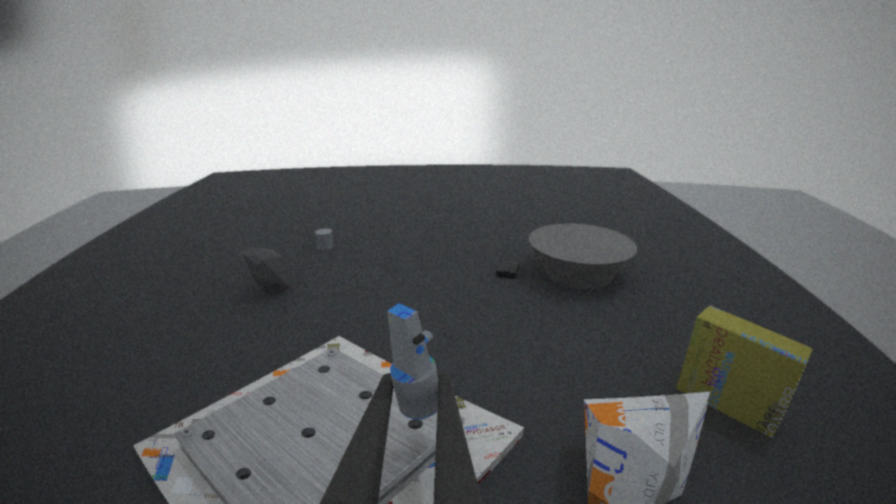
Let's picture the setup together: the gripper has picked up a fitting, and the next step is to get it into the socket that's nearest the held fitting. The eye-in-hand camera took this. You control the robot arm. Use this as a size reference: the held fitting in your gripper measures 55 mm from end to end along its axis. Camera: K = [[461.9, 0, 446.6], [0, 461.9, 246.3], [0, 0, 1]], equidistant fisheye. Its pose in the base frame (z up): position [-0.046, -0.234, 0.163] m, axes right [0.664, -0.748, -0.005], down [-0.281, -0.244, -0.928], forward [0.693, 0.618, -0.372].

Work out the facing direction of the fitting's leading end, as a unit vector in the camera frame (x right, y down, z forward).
[0.10, 0.88, 0.46]

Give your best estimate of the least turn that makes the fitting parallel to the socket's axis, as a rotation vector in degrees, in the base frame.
[0, 8, 0]

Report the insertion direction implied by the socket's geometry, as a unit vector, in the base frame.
[0.00, 0.00, -1.00]

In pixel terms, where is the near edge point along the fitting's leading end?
[422, 420]

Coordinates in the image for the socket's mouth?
[415, 424]

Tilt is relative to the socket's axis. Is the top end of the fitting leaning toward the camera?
Yes

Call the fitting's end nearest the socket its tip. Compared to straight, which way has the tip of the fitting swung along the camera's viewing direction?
Away from the camera

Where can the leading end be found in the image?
[422, 415]

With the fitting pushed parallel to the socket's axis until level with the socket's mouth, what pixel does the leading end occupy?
[422, 431]

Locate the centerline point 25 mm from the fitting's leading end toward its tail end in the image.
[413, 372]

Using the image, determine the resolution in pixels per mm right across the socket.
2.3

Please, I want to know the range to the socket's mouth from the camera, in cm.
21.0 cm

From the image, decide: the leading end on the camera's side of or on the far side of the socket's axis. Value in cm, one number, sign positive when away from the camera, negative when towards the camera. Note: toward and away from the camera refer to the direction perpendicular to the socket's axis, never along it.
-0.50

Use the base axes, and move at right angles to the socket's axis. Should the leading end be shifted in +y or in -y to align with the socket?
+y
